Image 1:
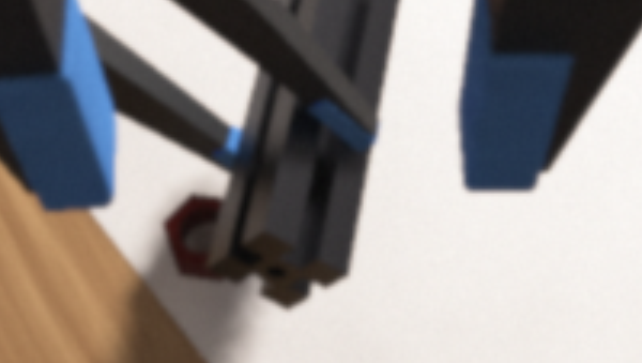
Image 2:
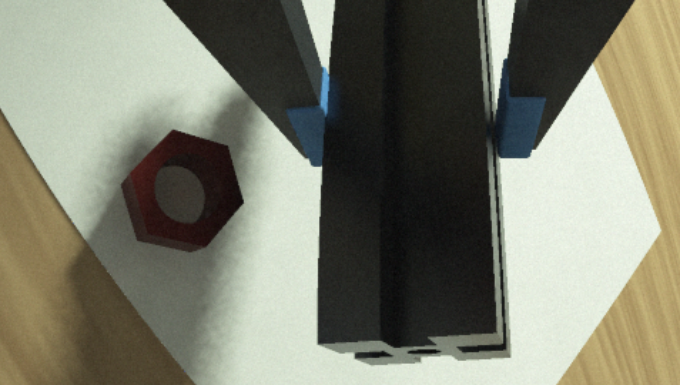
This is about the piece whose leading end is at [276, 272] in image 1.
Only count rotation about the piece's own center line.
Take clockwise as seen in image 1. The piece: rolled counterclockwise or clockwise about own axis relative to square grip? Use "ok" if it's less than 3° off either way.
counterclockwise
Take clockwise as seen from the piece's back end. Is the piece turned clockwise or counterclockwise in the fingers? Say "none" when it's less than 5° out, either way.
clockwise
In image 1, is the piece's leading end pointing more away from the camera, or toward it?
toward
